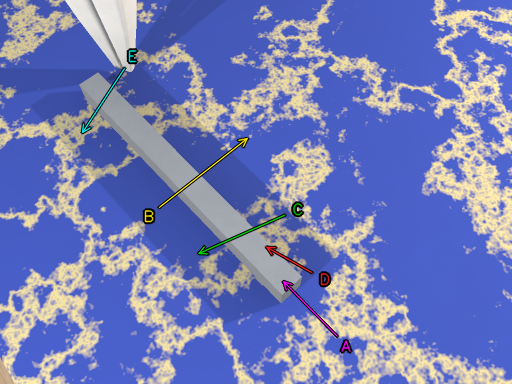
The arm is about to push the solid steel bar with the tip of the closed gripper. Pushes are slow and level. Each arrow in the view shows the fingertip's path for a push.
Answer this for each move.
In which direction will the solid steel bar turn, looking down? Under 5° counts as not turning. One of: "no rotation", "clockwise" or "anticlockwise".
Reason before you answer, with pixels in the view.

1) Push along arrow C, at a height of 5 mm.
Center of mass: (182, 178)
Path: (284, 215) to (198, 253)
Looking along the push, its line passes 55 mm left of the center of mass.
Pushing on the left turns it clockwise.
Answer: clockwise
